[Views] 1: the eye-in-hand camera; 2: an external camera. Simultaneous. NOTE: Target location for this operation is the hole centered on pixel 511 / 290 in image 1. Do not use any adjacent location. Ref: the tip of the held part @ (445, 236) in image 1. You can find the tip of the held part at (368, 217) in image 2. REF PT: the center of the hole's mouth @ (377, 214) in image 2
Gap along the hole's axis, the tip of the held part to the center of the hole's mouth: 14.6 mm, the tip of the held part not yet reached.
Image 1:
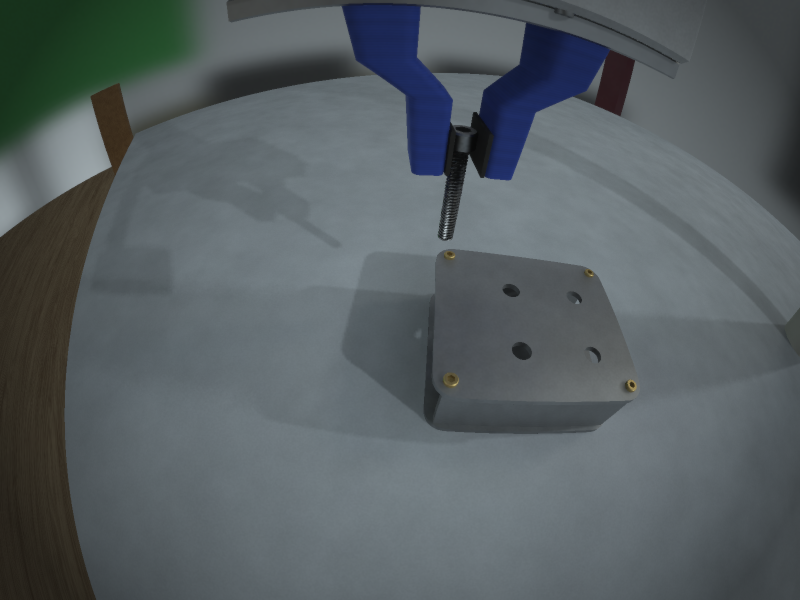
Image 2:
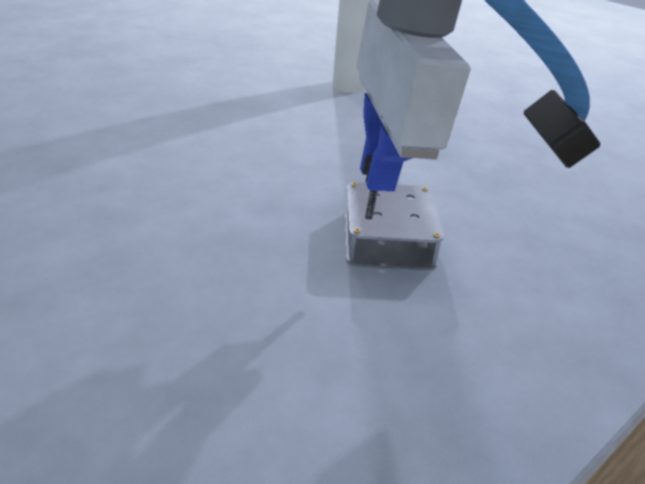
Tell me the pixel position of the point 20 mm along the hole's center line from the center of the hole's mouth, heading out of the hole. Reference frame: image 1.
(526, 250)
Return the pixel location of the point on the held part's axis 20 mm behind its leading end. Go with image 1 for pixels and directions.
(453, 191)
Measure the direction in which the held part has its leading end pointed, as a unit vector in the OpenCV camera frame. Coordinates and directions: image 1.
[-0.05, 0.63, 0.77]
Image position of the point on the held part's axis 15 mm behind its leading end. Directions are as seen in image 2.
(372, 199)
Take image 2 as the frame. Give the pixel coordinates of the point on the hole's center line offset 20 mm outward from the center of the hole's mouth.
(380, 191)
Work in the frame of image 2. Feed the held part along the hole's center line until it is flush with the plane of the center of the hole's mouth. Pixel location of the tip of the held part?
(366, 234)
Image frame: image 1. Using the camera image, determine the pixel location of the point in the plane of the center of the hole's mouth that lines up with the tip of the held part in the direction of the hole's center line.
(440, 265)
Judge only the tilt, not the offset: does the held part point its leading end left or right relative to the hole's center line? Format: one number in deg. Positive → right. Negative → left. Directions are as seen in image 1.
-1.7
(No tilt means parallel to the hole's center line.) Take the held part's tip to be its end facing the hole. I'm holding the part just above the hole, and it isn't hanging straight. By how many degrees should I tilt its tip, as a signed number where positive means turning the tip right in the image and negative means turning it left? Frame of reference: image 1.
1.7°
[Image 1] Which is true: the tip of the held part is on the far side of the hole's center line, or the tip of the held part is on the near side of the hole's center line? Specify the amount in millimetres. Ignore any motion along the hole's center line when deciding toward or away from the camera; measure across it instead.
2.7 mm to the far side
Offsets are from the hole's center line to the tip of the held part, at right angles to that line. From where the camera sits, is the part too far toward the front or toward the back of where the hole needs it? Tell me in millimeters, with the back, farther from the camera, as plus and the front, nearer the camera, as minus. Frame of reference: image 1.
+2.7 mm
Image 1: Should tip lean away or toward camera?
toward
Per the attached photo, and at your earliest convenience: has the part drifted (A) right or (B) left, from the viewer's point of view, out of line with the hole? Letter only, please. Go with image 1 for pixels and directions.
B
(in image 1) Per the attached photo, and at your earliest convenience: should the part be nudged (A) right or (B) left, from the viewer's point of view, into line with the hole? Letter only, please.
A
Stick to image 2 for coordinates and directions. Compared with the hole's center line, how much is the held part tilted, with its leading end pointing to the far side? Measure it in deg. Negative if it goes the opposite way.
-1.3
